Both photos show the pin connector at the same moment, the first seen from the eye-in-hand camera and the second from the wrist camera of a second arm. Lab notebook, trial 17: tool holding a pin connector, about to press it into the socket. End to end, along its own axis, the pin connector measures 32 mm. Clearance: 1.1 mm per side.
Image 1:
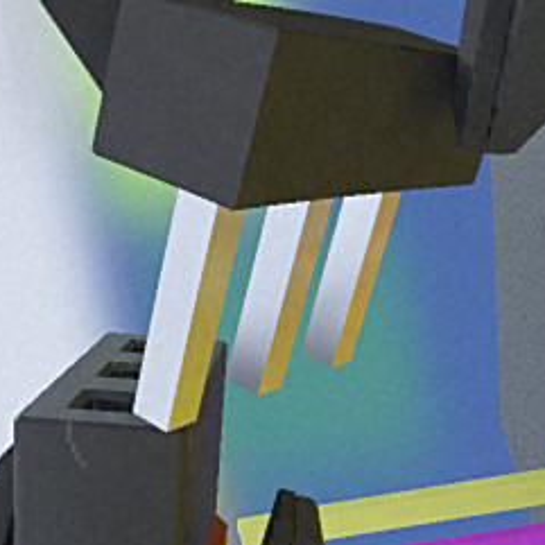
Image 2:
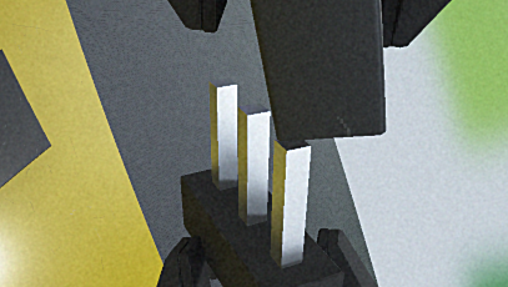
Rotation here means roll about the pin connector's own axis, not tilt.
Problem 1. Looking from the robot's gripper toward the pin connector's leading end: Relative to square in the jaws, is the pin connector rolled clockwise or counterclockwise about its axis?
clockwise
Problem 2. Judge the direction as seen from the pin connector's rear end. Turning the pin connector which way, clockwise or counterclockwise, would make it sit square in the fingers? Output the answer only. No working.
counterclockwise
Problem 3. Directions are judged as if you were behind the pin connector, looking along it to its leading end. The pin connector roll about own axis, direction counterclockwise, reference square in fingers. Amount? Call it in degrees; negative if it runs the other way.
-33
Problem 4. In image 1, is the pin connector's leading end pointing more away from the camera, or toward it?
away
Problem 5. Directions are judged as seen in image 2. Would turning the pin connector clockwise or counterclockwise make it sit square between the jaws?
clockwise
